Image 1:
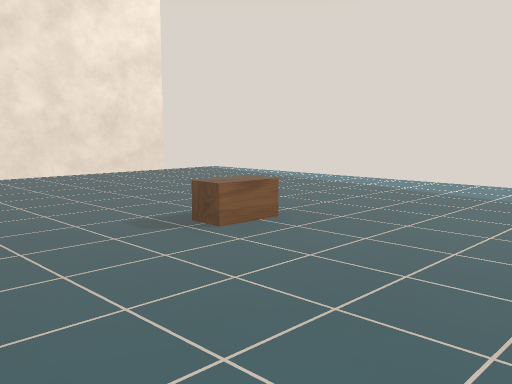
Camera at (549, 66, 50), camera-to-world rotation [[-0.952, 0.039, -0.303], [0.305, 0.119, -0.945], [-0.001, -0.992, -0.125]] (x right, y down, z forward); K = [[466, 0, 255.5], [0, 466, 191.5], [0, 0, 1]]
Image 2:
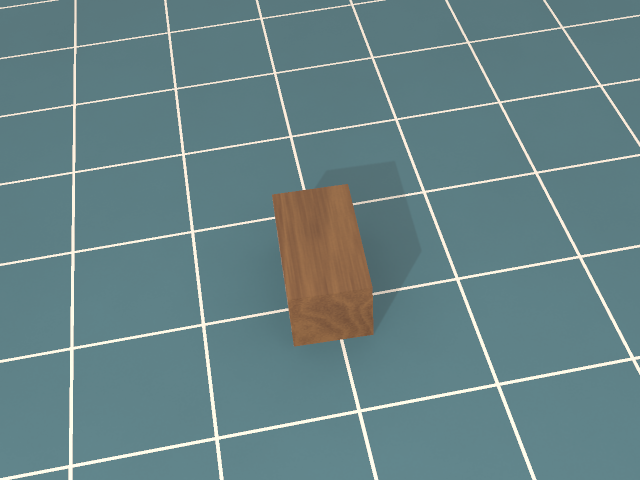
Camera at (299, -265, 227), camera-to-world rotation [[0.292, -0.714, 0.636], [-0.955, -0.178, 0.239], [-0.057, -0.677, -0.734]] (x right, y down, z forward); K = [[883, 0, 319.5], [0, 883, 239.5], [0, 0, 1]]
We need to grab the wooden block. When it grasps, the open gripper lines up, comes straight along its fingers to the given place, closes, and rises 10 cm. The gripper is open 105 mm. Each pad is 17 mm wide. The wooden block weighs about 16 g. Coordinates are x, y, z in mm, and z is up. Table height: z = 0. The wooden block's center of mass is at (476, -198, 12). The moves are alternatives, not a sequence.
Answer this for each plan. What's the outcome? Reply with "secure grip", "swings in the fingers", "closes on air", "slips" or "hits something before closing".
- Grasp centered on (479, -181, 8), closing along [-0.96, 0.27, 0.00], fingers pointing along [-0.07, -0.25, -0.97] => slips
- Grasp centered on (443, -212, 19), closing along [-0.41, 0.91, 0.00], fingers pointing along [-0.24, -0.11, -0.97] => closes on air
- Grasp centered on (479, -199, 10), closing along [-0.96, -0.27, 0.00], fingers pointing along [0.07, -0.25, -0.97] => secure grip
